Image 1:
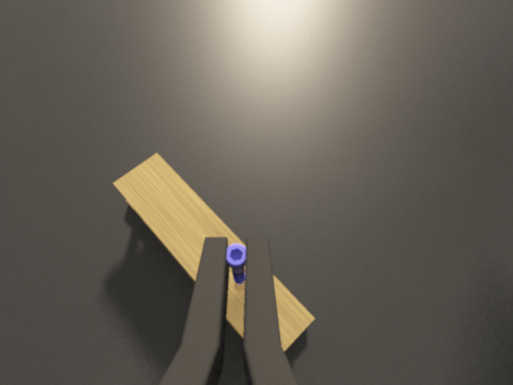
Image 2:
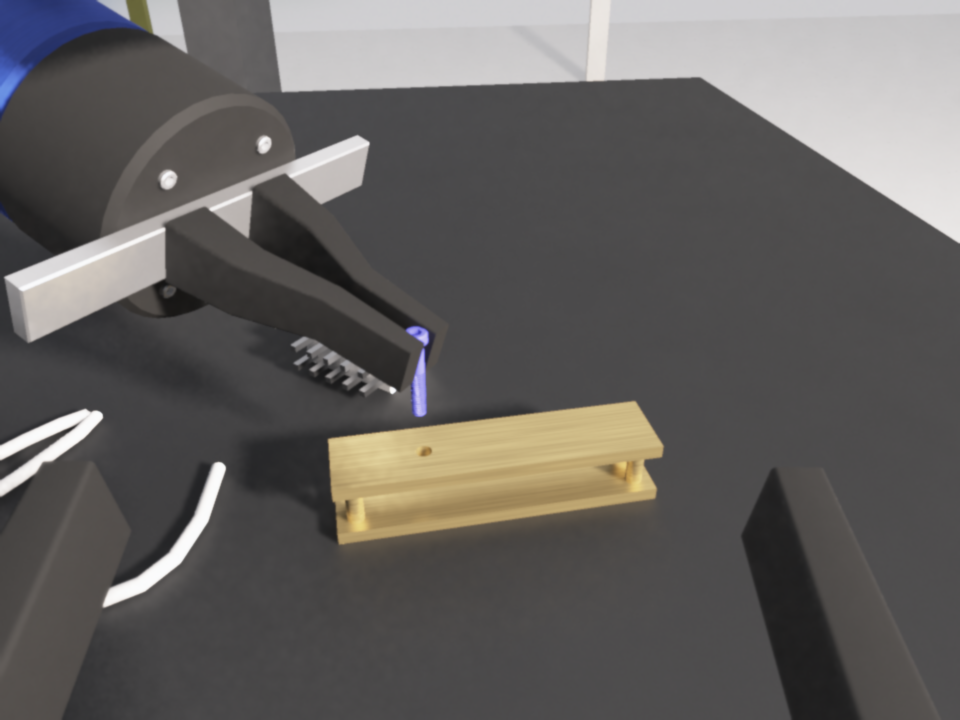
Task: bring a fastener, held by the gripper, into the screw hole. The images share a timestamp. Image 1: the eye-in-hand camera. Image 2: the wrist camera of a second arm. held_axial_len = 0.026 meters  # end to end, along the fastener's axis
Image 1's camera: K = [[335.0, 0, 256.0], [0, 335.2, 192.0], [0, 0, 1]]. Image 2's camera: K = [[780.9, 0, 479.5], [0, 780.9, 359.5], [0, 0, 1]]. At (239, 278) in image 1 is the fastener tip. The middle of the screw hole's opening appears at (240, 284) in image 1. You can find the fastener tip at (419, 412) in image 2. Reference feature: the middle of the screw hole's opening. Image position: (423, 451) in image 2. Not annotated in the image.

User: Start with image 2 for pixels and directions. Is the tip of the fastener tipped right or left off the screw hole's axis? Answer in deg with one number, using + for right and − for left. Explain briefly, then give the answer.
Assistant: Tip at (419, 412)
20 mm back along its center line: (416, 351)
If it were straight, that would be at (415, 351)
The difference has a component of 0.7 px right
At about 3.79 px/mm, that's 0.7 / 3.79 = 0.2 mm
Its top leans asin(0.2 / 20) = 1° that way, so its tip points left
Answer: -1
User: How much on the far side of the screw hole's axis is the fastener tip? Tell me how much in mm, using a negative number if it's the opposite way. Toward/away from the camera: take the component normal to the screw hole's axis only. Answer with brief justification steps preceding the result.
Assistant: Tip at (419, 412), screw hole at (423, 451)
Gap along the axis ≈ 13.9 mm
Pushed straight in, it lands at (421, 450)
Its miss has a component of 0.5 px to the far side
Scale that way ≈ 2.22 px/mm
Offset = 0.5 / 2.22 = 0.2 mm
Answer: 0.2
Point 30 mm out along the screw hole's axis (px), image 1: (236, 263)
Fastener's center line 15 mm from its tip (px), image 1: (237, 266)
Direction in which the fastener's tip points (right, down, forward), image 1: [-0.01, 0.47, 0.89]
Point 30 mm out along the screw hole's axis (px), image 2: (419, 364)
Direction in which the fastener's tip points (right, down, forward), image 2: [-0.01, 0.84, 0.55]
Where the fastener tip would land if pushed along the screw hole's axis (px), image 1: (240, 286)
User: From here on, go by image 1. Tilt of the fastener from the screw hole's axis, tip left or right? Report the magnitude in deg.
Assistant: 0°
